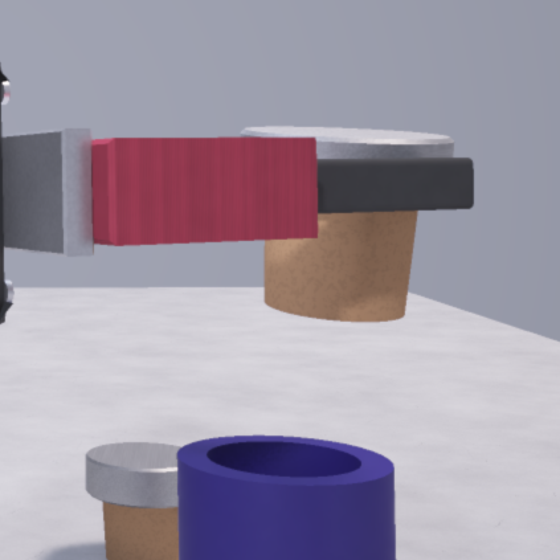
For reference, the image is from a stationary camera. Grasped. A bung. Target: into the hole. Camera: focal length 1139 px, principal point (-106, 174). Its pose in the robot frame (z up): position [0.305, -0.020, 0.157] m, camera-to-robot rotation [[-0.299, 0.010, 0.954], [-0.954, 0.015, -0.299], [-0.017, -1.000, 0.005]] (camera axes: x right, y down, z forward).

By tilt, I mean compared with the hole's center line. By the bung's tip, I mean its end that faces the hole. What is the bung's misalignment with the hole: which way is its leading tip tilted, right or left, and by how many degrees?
Left, 4.2 degrees
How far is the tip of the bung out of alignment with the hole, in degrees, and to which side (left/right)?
4.2 degrees, left
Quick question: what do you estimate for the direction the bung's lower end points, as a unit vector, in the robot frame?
[0.11, 0.01, -0.99]
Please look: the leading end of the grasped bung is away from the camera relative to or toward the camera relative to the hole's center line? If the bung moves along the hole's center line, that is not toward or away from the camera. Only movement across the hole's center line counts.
Away
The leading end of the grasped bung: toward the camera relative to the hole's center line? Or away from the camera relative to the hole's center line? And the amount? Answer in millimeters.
Away, 13 mm
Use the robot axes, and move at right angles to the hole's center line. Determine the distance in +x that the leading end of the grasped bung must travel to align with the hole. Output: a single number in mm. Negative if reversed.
-3
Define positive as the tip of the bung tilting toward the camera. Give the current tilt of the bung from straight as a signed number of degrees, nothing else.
-4.9
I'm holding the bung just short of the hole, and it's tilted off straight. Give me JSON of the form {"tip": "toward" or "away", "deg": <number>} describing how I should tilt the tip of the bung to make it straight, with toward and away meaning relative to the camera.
{"tip": "toward", "deg": 4.9}
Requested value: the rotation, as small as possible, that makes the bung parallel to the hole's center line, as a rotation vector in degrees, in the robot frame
[0, 6, 0]
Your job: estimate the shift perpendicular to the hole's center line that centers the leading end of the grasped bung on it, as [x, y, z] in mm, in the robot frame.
[-2.8, 17.1, 0.0]
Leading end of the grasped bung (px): (333, 307)
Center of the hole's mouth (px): (282, 458)
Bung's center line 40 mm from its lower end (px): (343, 142)
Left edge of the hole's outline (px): (206, 453)
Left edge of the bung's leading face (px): (264, 301)
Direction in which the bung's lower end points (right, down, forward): [-0.02, 0.99, 0.10]
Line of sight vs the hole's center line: 76.7°
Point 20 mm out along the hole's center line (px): (280, 372)
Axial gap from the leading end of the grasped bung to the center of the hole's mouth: 34 mm
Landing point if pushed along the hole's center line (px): (335, 449)
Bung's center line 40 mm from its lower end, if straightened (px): (330, 142)
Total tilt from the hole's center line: 6.4°
